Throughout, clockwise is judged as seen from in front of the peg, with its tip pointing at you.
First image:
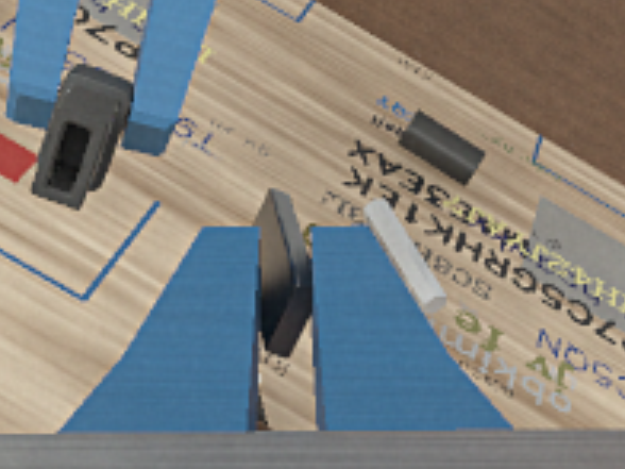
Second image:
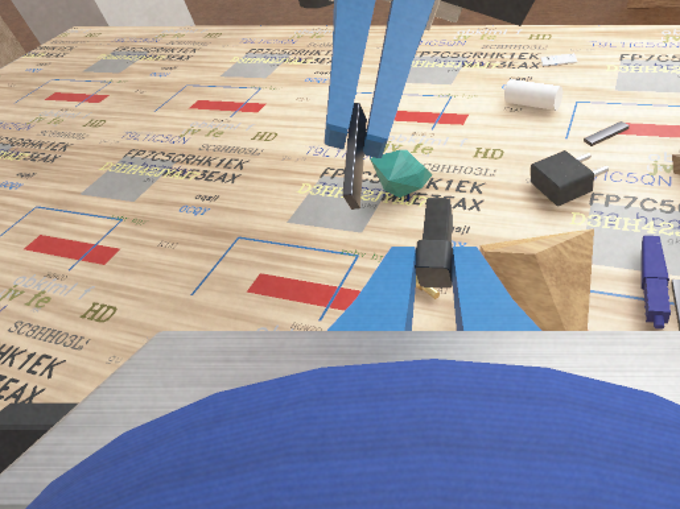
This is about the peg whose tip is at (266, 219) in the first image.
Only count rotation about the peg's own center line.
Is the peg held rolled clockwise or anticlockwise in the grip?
anticlockwise
